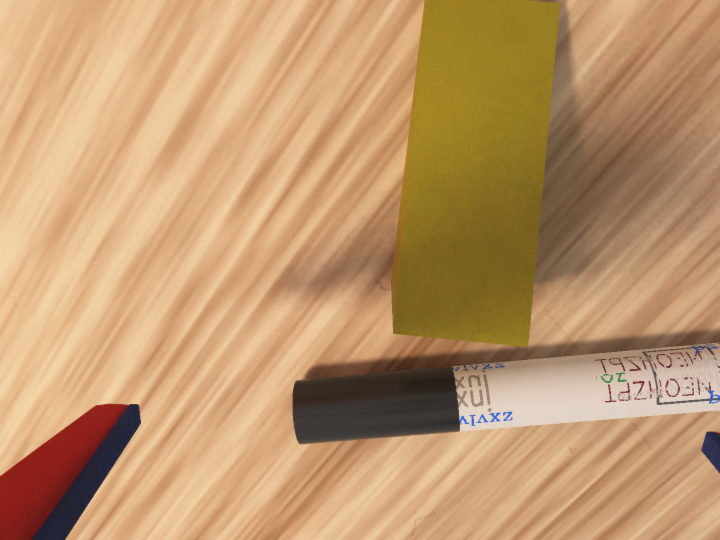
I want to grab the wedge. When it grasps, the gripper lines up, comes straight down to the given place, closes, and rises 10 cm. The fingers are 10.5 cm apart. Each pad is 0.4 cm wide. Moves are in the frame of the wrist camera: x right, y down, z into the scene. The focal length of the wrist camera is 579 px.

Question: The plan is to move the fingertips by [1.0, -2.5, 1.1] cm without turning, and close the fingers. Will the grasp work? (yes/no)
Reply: yes
